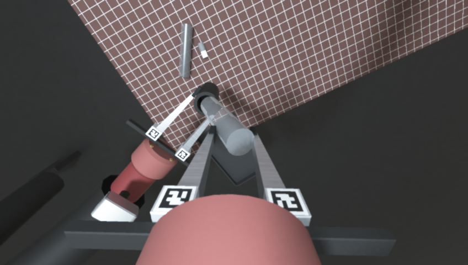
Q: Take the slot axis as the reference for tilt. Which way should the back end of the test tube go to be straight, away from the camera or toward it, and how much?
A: Away from the camera, 5 degrees.

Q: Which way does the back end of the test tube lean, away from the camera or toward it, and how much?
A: Toward the camera, 5 degrees.

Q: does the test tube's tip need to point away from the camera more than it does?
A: no

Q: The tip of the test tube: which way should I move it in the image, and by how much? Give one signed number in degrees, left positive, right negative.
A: -15°

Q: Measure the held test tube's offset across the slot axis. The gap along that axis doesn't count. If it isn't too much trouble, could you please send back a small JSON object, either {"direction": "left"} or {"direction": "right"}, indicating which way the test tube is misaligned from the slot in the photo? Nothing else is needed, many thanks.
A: {"direction": "right"}

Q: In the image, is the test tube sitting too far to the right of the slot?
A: Yes

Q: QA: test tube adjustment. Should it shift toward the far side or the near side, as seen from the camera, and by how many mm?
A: Far side, 3.1 mm

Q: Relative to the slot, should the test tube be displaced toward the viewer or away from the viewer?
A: Away from the viewer

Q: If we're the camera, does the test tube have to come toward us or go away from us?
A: away from us
